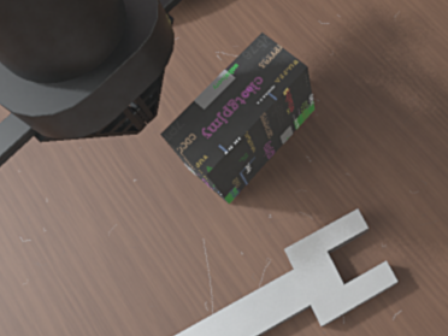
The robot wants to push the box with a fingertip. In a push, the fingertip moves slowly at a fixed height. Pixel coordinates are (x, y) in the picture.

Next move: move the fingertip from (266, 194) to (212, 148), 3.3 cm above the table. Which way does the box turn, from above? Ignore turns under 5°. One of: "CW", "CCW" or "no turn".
CW
